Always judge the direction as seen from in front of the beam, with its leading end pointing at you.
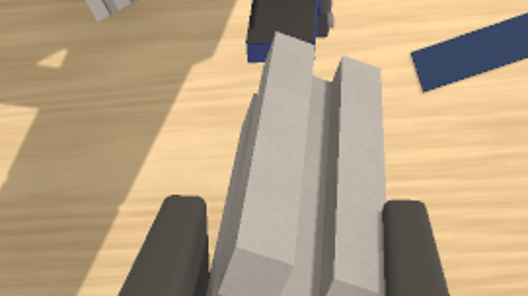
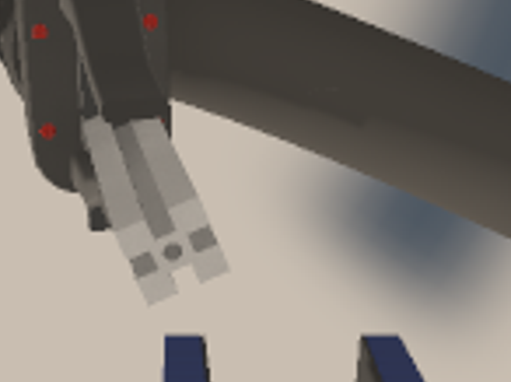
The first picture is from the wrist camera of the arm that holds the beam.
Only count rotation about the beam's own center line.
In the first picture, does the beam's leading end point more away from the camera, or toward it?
away

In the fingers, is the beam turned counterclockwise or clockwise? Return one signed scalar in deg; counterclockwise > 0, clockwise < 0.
+20
